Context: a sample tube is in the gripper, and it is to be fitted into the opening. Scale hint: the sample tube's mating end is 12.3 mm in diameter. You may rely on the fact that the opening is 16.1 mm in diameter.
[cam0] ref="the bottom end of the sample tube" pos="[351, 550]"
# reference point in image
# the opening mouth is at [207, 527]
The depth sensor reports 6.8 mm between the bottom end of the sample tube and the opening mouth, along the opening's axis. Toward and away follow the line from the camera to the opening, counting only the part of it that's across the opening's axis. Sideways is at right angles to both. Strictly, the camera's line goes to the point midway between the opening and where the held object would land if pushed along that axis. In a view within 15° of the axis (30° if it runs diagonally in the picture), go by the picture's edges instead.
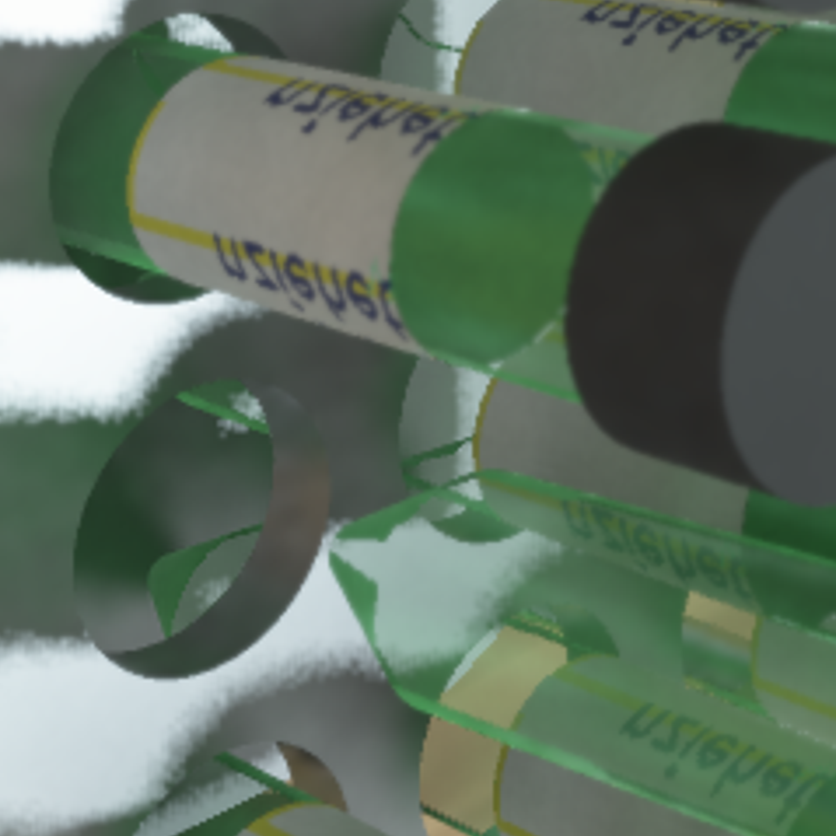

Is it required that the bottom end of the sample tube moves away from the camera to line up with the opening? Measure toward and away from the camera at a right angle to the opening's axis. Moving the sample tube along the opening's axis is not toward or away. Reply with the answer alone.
no
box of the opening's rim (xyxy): [73, 379, 330, 680]
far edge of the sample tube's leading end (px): [371, 559]
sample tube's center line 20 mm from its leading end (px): [580, 626]
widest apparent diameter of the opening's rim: 320 px
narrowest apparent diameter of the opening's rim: 231 px
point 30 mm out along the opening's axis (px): [544, 670]
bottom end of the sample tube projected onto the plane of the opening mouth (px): [282, 522]
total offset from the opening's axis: 5 mm
